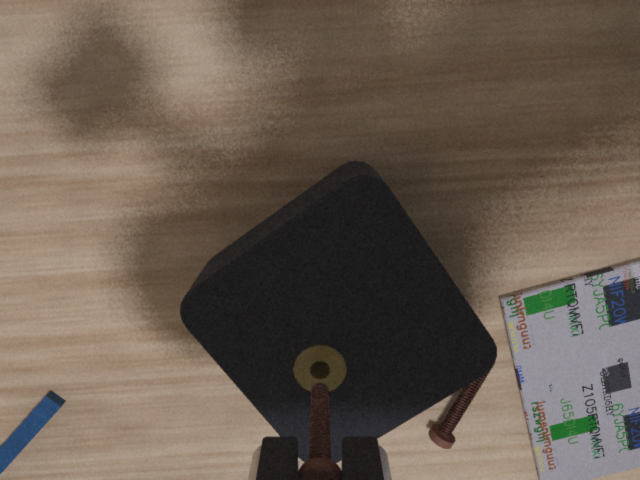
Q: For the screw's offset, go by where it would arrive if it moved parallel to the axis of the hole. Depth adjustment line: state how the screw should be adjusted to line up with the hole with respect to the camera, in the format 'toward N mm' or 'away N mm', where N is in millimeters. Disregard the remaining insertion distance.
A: toward 1.9 mm

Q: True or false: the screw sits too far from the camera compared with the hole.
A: True
